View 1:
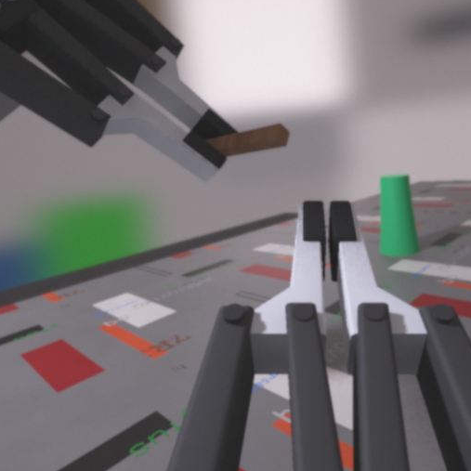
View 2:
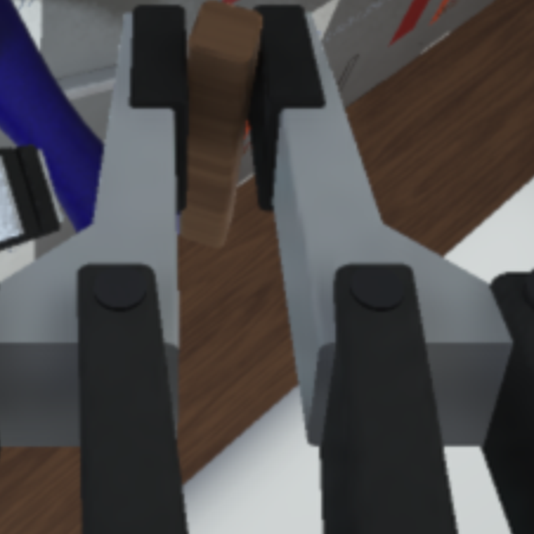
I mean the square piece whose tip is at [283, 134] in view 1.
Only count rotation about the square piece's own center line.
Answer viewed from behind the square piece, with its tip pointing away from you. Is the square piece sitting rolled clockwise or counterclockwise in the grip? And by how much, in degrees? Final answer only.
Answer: clockwise, 18°
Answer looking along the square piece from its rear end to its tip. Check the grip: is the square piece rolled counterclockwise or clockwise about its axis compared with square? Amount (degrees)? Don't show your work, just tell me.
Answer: clockwise, 18°
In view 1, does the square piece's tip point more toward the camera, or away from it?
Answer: toward
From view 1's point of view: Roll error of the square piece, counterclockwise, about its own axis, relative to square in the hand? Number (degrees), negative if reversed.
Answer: +18
